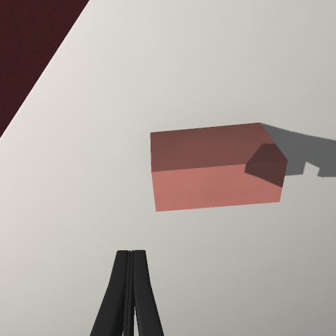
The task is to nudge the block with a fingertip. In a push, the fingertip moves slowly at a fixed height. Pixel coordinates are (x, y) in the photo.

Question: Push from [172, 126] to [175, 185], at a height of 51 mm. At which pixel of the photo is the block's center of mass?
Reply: [210, 164]

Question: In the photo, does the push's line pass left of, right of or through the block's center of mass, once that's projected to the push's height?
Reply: Left of it

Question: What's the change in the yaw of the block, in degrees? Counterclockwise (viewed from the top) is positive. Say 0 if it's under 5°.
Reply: 33
